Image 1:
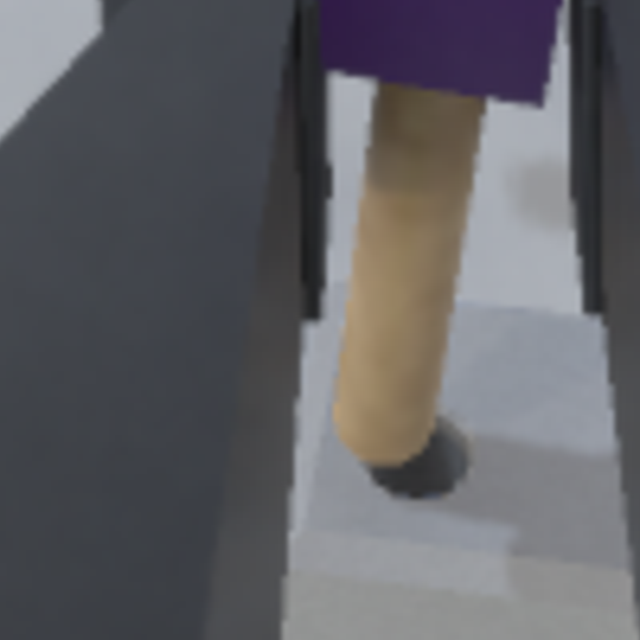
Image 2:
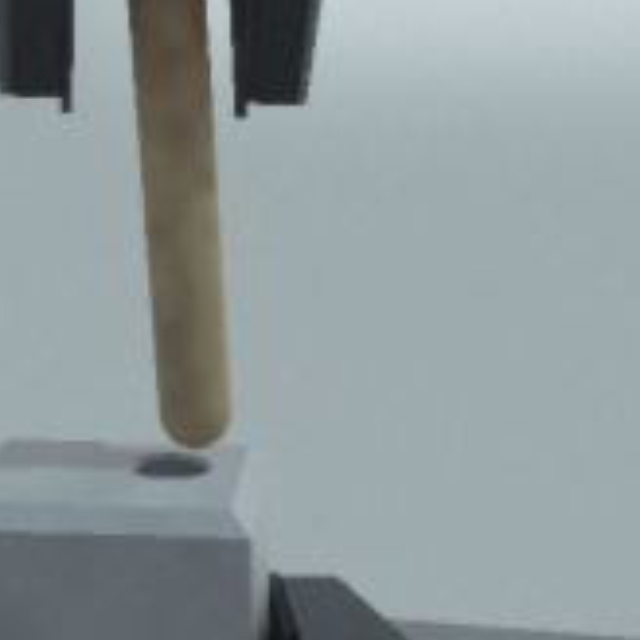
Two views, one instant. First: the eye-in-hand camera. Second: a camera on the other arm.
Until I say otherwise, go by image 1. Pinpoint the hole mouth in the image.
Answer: (418, 450)
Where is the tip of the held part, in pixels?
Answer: (380, 442)
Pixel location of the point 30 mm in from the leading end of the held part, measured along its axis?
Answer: (430, 97)
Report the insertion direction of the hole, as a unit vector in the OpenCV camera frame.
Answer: [-0.05, 0.68, 0.73]
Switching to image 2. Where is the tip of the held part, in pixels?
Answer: (198, 446)
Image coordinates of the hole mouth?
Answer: (170, 465)
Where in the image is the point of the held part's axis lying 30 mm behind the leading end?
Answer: (169, 45)
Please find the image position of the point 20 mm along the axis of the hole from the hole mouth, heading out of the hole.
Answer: (168, 203)
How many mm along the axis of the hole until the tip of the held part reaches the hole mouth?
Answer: 1.4 mm
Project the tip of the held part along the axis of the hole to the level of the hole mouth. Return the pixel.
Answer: (198, 463)
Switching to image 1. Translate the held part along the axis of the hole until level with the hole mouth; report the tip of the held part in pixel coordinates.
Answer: (380, 456)
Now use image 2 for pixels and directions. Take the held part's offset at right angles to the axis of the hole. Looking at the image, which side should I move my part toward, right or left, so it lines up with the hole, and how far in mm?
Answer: Left, 2.1 mm
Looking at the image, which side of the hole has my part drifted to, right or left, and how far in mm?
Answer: Right, 2.1 mm
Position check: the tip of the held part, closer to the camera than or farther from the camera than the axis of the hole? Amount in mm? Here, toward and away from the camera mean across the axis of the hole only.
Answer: farther, 0.5 mm
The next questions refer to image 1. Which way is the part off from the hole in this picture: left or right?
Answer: left
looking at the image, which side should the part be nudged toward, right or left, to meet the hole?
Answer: right
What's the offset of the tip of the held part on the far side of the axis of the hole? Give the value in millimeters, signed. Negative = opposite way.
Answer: -0.5
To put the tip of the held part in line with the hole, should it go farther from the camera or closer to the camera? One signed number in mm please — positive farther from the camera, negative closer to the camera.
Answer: 0.5
